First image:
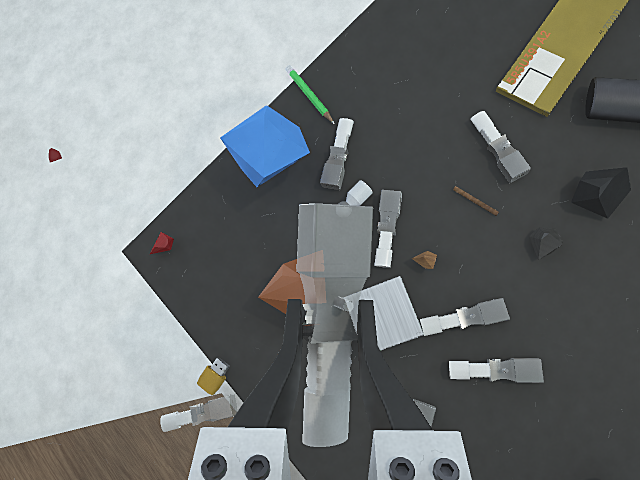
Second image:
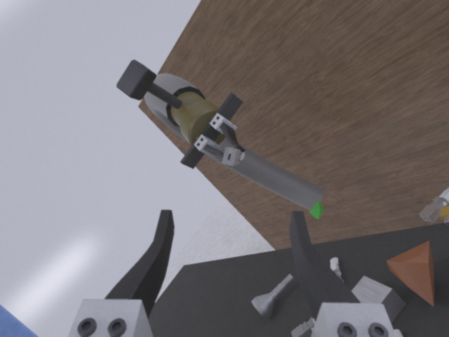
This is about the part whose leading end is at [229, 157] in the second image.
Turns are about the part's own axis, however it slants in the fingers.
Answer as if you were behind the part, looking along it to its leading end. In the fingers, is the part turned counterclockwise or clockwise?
clockwise
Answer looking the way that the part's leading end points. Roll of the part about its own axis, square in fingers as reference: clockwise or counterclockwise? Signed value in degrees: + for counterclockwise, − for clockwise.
-24
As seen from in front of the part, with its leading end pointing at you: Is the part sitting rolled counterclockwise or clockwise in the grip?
counterclockwise
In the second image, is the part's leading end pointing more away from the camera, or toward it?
toward
